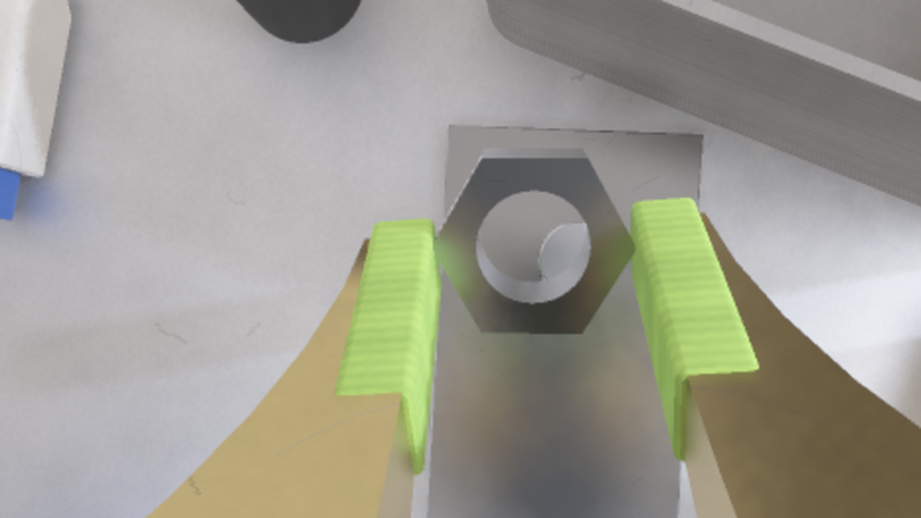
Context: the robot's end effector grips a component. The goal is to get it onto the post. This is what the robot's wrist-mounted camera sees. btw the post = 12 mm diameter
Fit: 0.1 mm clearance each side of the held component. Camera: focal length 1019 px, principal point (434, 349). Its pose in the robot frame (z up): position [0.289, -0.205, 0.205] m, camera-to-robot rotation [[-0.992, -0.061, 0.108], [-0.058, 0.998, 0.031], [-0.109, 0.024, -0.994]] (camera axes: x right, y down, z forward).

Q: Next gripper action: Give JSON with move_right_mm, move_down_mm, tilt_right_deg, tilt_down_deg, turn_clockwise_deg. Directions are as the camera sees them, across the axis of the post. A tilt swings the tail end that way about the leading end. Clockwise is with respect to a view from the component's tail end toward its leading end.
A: {"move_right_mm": 6.3, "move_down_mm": 1.2, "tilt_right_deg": -1, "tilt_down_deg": -15, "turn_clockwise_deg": 0}

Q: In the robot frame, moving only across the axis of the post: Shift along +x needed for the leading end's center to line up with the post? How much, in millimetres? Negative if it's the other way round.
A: -6.4

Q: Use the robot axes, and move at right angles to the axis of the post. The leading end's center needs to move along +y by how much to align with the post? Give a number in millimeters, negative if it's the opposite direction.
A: +0.8

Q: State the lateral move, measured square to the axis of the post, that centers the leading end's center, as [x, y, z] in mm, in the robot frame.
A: [-6.4, 0.8, 0.0]

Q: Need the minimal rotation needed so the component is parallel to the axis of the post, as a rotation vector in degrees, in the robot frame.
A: [15, 2, 0]

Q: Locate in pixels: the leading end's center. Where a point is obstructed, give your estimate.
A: (532, 231)

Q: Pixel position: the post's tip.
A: (577, 259)

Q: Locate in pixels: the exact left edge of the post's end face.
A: (539, 259)

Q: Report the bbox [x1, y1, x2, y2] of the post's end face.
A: [539, 221, 616, 297]

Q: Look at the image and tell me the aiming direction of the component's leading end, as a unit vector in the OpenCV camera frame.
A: [0.08, -0.29, 0.95]

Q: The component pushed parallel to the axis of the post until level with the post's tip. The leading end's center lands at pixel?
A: (535, 251)

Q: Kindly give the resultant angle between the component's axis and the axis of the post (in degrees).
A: 16
